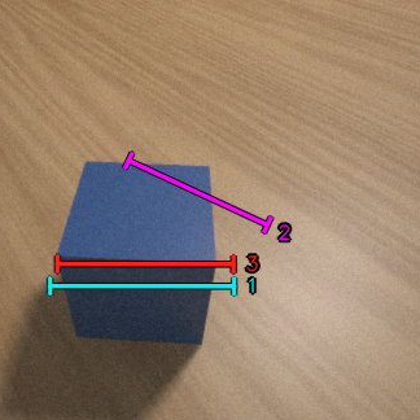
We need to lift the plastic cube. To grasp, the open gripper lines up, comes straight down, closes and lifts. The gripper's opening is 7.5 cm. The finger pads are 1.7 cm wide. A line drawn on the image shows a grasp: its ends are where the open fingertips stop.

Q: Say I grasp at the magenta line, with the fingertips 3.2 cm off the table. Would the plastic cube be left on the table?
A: Yes.
